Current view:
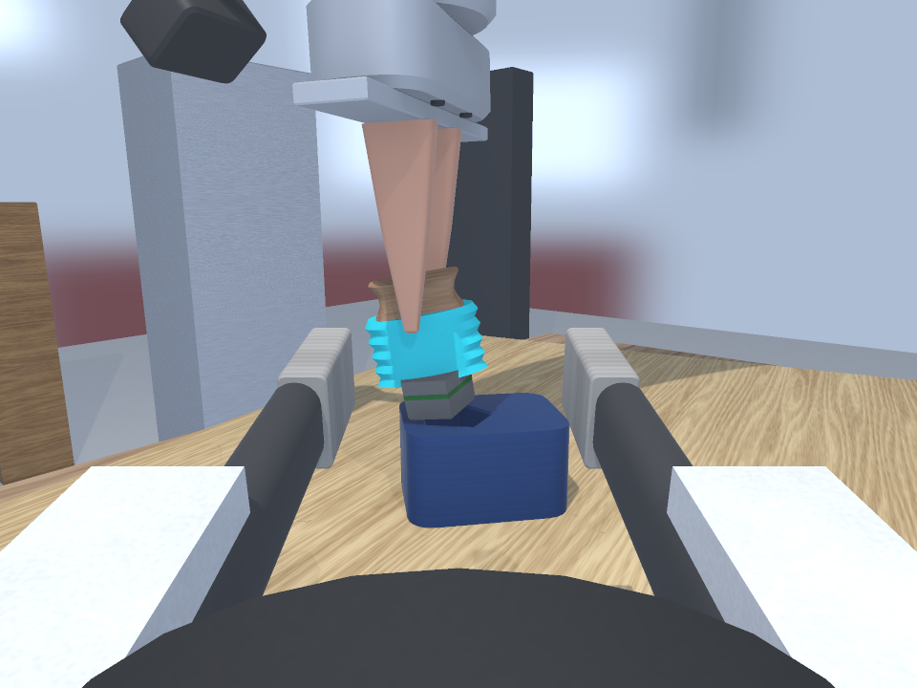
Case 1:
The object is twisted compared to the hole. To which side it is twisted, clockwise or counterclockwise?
Clockwise
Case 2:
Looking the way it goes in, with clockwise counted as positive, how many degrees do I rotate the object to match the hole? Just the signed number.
-6
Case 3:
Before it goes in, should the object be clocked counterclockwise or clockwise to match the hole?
counterclockwise
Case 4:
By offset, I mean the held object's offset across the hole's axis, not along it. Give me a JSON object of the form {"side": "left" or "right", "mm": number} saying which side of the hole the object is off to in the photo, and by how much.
{"side": "left", "mm": 7}
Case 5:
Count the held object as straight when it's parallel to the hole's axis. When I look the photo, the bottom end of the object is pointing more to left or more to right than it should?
right
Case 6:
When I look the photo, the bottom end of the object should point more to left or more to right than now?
left
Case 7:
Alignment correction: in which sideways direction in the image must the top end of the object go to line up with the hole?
Right
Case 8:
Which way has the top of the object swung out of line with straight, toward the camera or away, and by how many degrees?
Toward the camera, 8°
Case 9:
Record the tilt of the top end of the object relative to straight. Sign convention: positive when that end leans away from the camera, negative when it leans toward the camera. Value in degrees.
-8°
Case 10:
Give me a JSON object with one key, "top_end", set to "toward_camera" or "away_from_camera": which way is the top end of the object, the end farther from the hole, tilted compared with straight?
{"top_end": "toward_camera"}
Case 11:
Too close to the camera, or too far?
Too close.
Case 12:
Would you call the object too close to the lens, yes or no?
Yes
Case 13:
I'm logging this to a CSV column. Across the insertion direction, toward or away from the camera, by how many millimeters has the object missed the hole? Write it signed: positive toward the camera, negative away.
2
